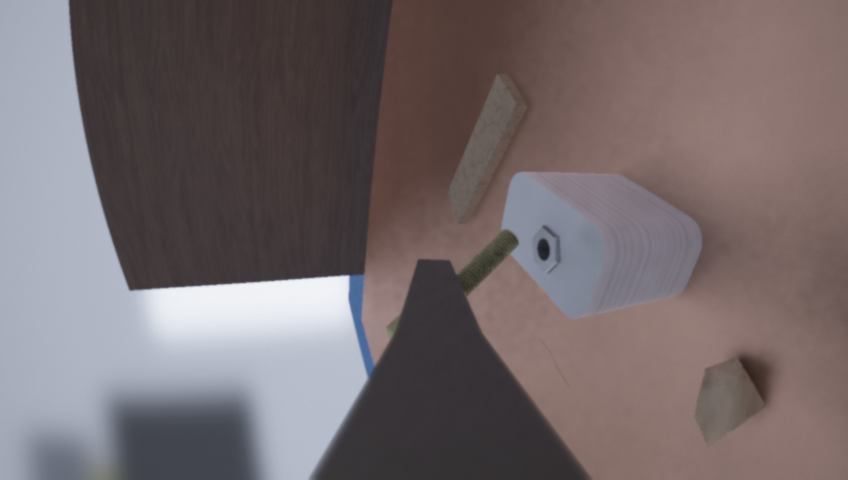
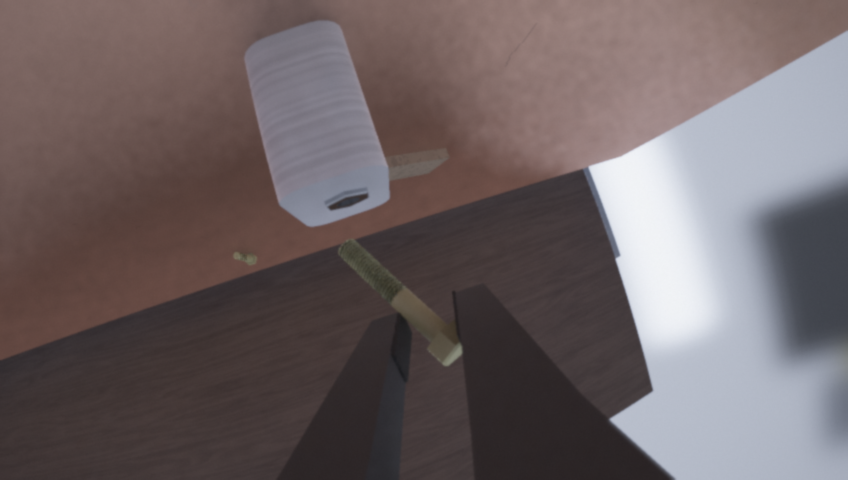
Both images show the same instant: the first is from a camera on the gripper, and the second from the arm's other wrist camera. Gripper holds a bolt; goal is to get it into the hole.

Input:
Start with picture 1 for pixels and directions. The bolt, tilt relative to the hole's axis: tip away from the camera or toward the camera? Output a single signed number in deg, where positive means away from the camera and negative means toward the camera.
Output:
6.0
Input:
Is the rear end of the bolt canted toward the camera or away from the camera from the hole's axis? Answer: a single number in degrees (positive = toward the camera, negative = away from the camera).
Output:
6.0
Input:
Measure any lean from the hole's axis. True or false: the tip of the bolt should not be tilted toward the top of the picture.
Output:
True
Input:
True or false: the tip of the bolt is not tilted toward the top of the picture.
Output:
False
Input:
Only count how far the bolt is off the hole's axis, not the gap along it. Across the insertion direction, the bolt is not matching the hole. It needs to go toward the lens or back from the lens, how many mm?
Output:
Back from the lens, 1.6 mm.
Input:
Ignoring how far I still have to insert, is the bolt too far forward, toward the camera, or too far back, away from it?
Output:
It's too far forward.
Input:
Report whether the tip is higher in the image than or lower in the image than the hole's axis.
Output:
Higher
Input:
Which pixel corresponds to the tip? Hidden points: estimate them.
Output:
x=510, y=237
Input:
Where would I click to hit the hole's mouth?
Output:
x=543, y=249
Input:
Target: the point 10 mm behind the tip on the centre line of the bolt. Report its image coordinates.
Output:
x=486, y=261
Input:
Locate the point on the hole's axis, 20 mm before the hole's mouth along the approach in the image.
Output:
x=480, y=255
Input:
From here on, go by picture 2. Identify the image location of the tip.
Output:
x=346, y=247
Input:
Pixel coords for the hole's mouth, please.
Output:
x=348, y=202
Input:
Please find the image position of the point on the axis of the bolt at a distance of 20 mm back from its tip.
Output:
x=397, y=295
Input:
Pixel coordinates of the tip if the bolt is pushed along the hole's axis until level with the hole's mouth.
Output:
x=333, y=207
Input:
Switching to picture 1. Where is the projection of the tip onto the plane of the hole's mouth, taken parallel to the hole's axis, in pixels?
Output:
x=545, y=235
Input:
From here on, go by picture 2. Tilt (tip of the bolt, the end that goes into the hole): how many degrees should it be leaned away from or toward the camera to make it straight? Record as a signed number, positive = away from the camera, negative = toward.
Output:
-25.7°
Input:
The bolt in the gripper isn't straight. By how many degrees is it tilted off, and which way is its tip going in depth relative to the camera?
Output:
25.7°, tip away from the camera
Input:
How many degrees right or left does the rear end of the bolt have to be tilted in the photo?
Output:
24.5° left.
